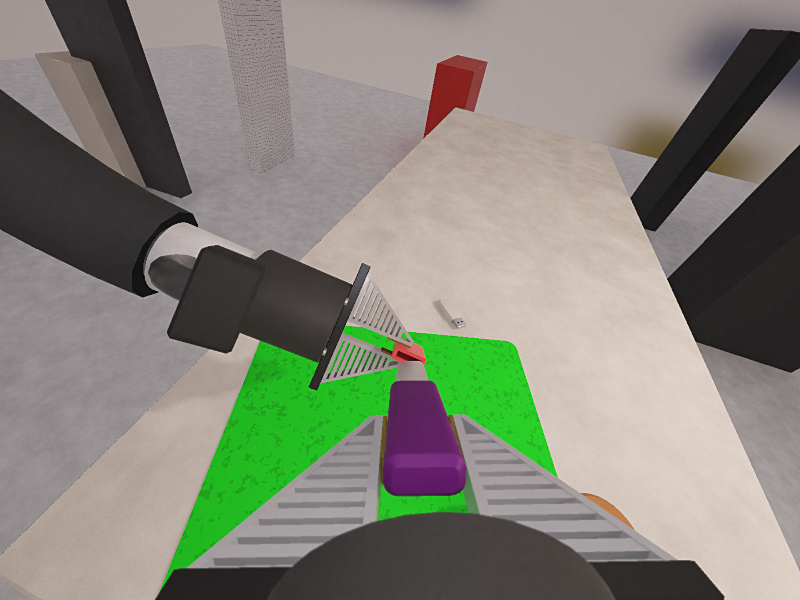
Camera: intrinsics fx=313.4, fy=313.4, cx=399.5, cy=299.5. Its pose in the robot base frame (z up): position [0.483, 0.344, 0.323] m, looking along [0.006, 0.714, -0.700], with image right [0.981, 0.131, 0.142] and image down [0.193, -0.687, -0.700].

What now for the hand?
Turn the held piece 25 degrees clockwise, as seen from its tail end. Move the held piece 2.2 mm toward the bottom of the picture. Then guide it straight in.

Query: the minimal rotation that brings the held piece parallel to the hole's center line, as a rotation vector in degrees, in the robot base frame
[0, 0, 0]

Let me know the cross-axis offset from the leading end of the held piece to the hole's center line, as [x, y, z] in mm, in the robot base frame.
[0.4, -1.4, -1.6]

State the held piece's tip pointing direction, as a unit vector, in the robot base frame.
[0.00, 0.75, -0.67]

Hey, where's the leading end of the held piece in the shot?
[409, 361]

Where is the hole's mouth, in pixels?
[408, 358]

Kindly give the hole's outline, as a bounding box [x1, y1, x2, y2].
[395, 350, 422, 366]

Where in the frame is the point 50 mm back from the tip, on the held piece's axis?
[413, 391]

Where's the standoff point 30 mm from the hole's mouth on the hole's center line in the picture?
[410, 371]

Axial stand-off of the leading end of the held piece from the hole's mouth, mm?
Hard to tell when looking along the axis: probably 6 to 27 mm. A side view would settle it.

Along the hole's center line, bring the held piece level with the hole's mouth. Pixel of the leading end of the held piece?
[408, 355]

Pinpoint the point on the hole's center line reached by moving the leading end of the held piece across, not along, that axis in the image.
[409, 365]
